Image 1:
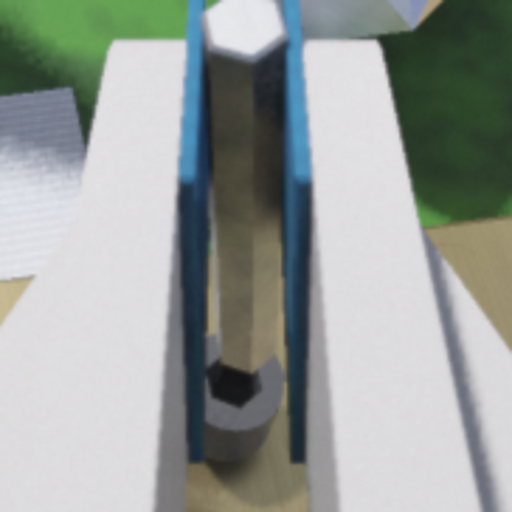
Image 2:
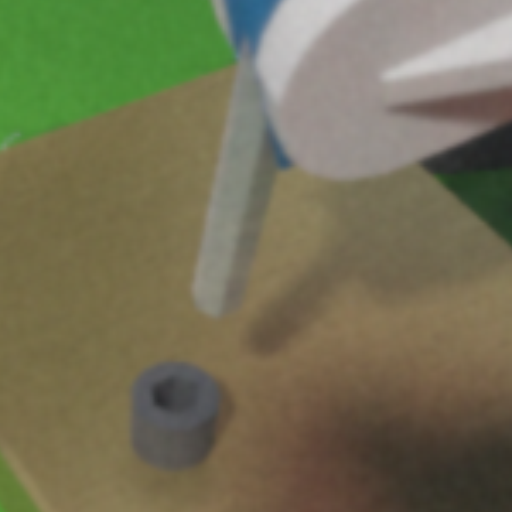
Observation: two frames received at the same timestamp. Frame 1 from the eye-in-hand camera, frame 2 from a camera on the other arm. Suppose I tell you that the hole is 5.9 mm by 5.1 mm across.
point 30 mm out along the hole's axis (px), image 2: (190, 184)
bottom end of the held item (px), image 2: (216, 298)

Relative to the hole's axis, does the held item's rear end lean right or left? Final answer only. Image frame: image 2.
right

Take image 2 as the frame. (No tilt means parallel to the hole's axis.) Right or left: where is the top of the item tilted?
right
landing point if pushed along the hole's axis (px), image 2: (206, 392)

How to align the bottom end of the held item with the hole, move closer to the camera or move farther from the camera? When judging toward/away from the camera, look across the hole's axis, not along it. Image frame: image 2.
closer

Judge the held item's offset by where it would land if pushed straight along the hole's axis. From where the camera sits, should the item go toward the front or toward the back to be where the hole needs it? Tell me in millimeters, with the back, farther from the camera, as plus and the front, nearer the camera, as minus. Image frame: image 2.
-0.7 mm
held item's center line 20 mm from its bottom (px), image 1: (245, 230)
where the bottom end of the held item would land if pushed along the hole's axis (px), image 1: (224, 413)
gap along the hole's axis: 14.9 mm

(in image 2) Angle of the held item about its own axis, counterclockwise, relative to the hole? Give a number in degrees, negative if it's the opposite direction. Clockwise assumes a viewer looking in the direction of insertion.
-0.8
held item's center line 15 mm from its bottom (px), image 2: (240, 198)
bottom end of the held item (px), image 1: (245, 344)
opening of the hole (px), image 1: (233, 379)
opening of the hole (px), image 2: (175, 394)
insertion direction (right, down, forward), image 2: [-0.02, 0.57, 0.82]

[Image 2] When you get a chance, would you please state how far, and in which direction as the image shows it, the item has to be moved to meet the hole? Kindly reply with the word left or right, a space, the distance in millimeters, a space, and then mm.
left 3.5 mm

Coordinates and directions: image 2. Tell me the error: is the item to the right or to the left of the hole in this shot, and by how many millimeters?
To the right, 3.5 millimeters

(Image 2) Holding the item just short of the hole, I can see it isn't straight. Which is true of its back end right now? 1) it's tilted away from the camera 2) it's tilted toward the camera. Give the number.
2

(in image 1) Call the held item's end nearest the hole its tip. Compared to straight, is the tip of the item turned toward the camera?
No

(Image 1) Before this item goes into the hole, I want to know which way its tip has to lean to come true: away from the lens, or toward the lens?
Toward the lens
